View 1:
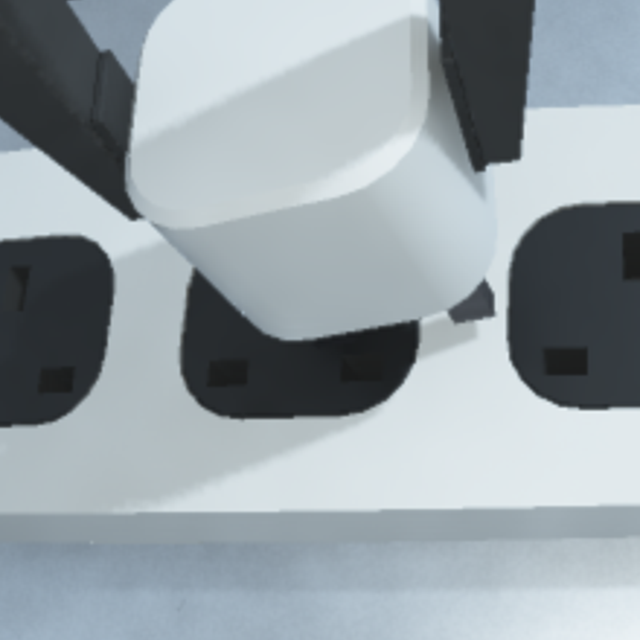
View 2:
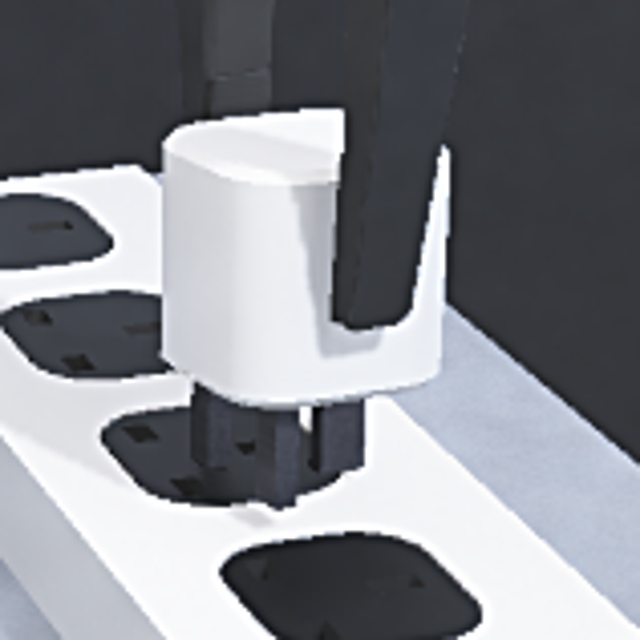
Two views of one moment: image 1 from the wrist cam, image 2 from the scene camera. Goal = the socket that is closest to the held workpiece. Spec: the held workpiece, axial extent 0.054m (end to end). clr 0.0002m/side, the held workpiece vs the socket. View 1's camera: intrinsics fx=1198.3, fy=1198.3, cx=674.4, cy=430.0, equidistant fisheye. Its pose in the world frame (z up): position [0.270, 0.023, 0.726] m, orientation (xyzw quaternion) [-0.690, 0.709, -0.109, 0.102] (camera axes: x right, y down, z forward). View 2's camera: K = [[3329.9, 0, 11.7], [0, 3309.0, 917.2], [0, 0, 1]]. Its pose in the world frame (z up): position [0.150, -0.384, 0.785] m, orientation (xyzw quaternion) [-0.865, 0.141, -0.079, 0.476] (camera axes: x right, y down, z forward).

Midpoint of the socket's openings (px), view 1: (298, 313)
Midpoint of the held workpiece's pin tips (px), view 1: (403, 266)
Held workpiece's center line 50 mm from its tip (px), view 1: (279, 85)
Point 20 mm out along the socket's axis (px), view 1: (259, 258)
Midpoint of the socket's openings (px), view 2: (219, 452)
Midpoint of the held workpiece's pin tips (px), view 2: (295, 476)
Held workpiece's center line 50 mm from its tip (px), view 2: (304, 164)
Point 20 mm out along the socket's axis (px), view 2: (224, 337)
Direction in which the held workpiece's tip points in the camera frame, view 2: [0.01, 0.90, 0.44]
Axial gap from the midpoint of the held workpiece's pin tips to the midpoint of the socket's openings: 2.2 mm
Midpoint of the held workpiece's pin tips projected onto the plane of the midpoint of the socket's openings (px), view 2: (294, 489)
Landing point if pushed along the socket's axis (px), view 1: (406, 272)

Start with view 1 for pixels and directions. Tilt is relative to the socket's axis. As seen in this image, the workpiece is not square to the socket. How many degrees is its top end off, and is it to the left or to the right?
6 degrees, to the left

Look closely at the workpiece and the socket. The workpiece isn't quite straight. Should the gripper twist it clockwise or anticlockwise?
clockwise

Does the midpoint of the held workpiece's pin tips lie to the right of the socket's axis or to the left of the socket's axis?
Right

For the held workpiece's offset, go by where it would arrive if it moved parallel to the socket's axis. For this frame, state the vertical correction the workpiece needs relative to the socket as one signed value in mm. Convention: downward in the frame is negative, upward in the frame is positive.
-6.6 mm

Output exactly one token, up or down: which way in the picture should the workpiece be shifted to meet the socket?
down

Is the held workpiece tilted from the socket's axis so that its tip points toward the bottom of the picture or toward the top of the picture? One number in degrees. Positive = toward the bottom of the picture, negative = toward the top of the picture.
1

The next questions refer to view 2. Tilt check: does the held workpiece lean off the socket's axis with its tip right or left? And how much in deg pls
Right, 1 deg
